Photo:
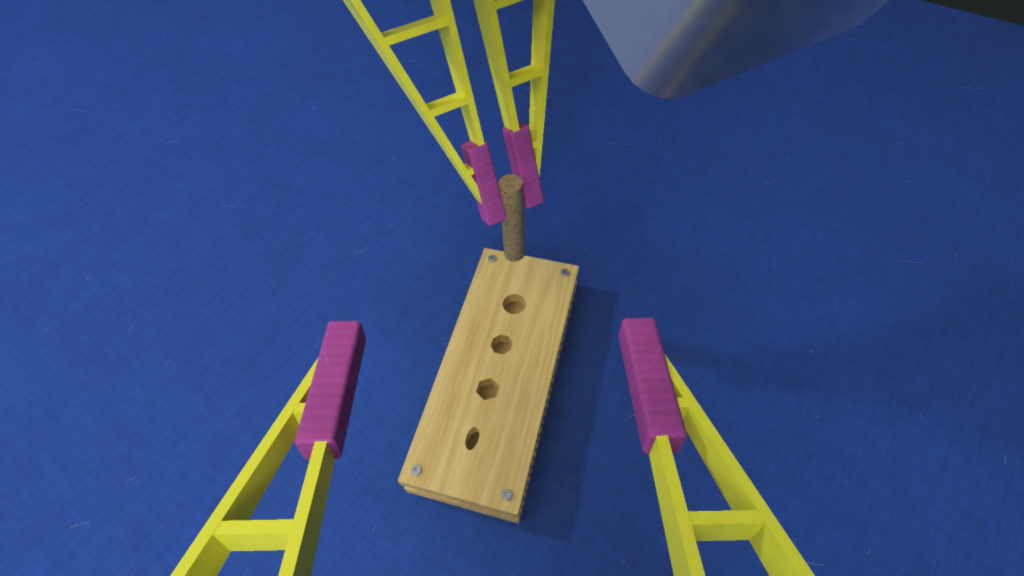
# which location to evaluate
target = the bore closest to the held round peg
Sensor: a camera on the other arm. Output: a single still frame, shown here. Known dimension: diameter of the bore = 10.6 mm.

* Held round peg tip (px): (514, 253)
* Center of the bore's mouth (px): (514, 303)
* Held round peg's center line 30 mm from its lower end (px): (511, 200)
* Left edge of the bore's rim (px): (502, 304)
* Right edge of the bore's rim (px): (525, 303)
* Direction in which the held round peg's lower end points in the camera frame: [0.04, 0.55, 0.83]
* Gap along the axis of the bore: 37.2 mm
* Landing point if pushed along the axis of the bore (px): (517, 303)
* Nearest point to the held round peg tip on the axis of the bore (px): (510, 253)
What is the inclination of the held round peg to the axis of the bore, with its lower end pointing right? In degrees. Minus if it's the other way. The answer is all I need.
0.0
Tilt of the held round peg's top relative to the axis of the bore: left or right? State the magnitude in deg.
0.0°
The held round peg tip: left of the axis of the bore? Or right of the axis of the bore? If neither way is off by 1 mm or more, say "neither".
Right
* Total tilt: 0.0°
